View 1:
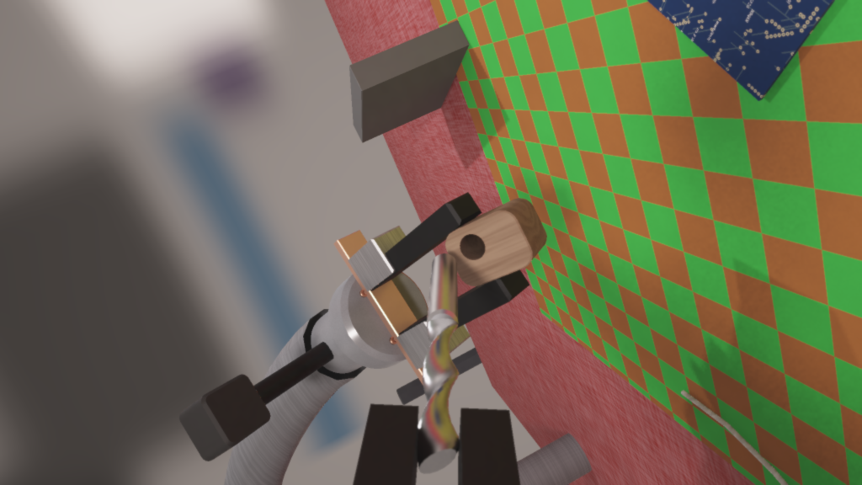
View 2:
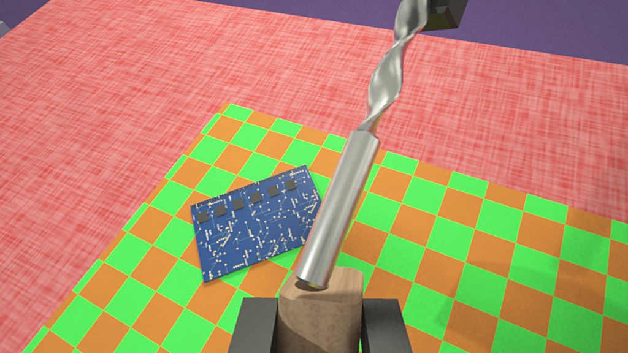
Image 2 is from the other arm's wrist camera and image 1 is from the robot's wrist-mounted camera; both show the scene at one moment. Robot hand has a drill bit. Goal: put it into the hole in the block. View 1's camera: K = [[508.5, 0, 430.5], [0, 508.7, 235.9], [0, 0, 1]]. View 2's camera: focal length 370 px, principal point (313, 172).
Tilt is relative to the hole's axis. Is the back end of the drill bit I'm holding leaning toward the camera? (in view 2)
No.
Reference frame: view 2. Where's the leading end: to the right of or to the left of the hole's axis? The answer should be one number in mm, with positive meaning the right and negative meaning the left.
-1.0
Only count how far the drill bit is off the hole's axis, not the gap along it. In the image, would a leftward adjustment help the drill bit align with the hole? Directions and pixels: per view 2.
No
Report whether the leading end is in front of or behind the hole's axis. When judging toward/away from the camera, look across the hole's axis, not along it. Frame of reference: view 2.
in front
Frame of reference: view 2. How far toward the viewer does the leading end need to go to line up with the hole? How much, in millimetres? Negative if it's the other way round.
-14.1
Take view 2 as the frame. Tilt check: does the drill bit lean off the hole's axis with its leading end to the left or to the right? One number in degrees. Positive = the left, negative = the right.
19
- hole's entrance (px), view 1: (472, 247)
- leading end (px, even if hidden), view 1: (444, 263)
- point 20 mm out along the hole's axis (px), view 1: (456, 259)
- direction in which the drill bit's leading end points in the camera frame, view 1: [0.04, -0.37, 0.93]
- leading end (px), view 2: (309, 283)
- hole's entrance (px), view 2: (311, 284)
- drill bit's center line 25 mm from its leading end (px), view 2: (336, 211)
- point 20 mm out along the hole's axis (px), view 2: (314, 230)
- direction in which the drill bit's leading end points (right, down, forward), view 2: [-0.37, 0.92, -0.16]
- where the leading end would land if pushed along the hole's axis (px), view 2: (308, 300)
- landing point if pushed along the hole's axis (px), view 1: (449, 260)
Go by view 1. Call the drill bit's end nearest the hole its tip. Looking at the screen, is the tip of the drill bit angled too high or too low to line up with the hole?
Too high
